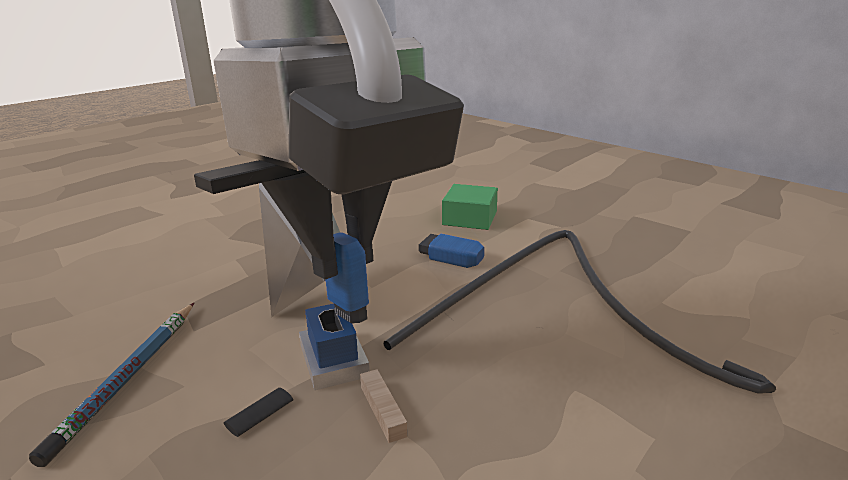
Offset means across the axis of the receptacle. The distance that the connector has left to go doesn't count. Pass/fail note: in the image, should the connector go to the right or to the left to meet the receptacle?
To the left
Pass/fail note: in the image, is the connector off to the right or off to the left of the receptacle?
Off to the right
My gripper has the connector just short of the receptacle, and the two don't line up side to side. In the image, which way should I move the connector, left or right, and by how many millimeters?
Left, 10.2 mm
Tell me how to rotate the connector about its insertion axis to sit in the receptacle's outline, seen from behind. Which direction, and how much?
Clockwise, 22.1 degrees
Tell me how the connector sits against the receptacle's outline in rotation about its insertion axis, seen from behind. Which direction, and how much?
Counterclockwise, 22.1 degrees
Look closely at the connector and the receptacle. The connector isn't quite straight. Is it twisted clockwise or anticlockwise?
anticlockwise
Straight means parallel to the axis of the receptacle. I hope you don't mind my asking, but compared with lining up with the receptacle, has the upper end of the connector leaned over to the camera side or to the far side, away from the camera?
Far side
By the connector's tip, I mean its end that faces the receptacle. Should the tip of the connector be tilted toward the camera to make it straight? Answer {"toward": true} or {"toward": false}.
{"toward": false}
